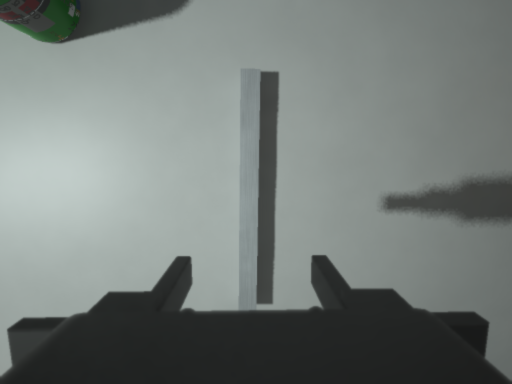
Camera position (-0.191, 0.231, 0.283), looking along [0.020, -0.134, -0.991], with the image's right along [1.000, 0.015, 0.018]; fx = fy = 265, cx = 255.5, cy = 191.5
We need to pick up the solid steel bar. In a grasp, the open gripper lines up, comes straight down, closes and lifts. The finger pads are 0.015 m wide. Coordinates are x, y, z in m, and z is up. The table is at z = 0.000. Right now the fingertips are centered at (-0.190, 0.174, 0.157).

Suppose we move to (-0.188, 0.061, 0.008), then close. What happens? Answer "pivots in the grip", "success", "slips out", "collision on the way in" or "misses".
pivots in the grip
